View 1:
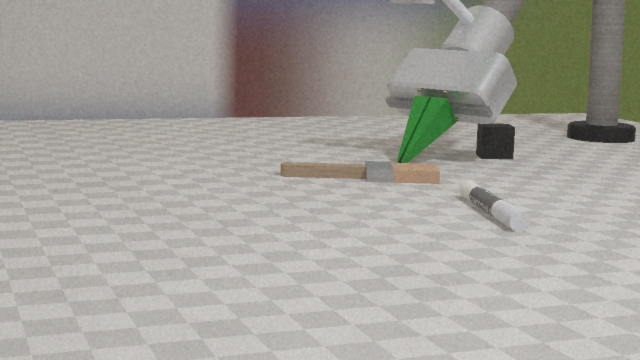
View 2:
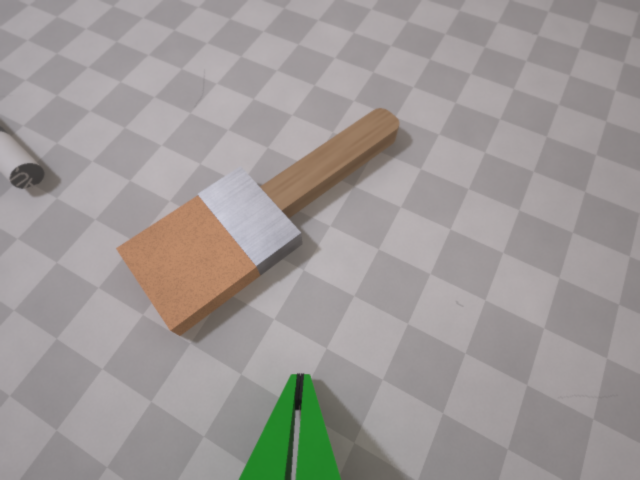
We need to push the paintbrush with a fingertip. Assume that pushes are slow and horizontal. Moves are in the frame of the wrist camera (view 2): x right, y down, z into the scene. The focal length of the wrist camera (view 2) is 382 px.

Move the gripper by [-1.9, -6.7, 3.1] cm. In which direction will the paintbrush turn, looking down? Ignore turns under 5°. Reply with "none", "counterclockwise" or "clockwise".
none
